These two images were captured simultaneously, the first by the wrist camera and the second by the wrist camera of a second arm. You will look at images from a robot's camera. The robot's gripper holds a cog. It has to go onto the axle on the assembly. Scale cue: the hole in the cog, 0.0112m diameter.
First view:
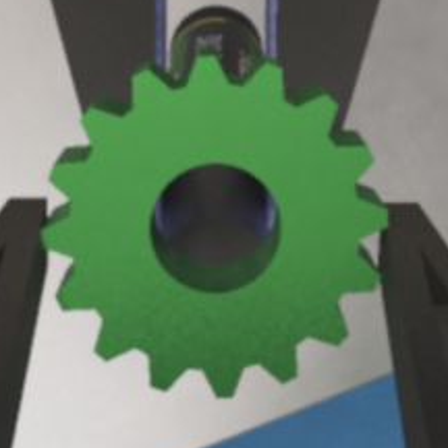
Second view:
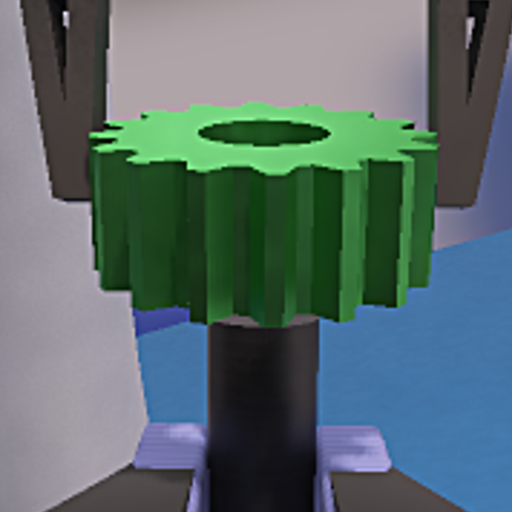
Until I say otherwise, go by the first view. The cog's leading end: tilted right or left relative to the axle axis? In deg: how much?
0°
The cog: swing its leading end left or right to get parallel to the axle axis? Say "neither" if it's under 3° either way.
neither
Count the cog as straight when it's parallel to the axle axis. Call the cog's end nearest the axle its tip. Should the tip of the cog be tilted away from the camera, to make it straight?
No
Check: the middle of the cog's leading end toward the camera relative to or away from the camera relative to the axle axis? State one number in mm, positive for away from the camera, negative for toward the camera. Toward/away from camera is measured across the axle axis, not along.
-8.9
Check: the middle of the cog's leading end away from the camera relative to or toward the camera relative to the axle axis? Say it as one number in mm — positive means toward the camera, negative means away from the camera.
8.9
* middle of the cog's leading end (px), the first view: (215, 205)
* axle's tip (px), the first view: (213, 271)
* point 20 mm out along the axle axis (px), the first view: (212, 357)
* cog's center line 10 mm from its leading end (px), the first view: (215, 224)
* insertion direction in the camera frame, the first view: [-0.06, -0.22, 0.97]
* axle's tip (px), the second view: (263, 314)
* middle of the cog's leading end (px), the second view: (262, 265)
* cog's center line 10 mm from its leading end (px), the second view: (263, 153)
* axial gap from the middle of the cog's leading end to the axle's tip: 6.3 mm
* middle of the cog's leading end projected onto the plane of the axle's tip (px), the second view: (261, 335)
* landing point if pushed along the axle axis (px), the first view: (215, 184)
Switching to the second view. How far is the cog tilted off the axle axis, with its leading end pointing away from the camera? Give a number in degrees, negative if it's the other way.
10
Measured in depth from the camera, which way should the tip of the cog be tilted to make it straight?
Toward the camera
